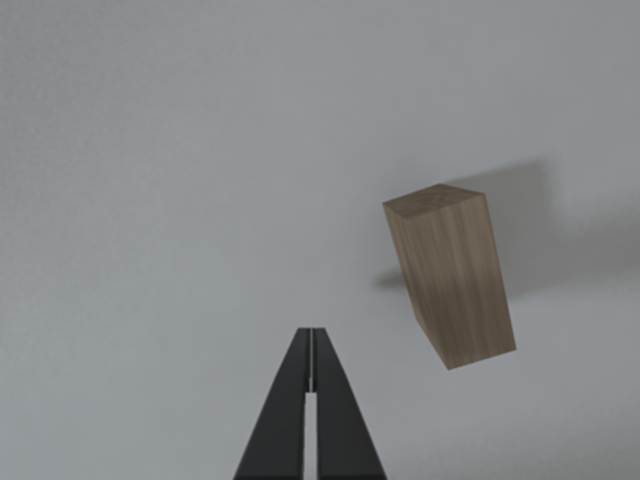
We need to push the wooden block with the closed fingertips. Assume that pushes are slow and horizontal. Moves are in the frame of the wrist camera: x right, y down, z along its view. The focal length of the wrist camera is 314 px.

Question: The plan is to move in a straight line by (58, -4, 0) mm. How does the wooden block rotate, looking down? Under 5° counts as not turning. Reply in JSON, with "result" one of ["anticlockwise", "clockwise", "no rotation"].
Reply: {"result": "anticlockwise"}
